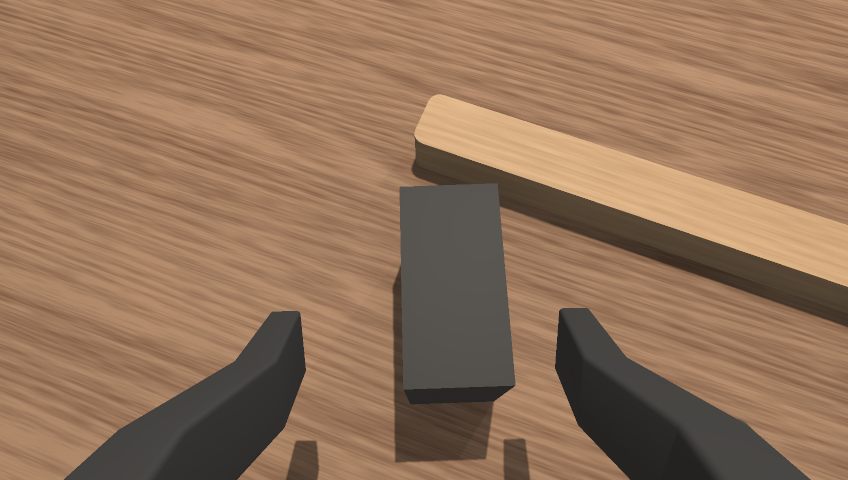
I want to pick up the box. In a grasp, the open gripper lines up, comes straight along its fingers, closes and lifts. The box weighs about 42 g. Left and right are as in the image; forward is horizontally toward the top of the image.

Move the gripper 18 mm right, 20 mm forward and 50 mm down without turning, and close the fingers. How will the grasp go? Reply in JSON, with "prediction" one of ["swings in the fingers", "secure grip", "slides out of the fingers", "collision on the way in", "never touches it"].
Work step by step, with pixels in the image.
Open fingertips: [381, 313] and [571, 311]
Their height above the table: 39 mm
Way in: clear.
The fingers overlap it by 40 mm from their tips.
Width at the pads: 35 mm
Once gripped, the pads press on it head-on.
Weight: about 42 g
Center of mass: [450, 302]
The pads can hold that.
Answer: {"prediction": "secure grip"}

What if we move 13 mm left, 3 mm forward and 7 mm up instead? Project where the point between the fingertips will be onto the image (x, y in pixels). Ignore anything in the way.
[384, 325]

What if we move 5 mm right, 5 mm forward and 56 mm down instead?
[444, 353]
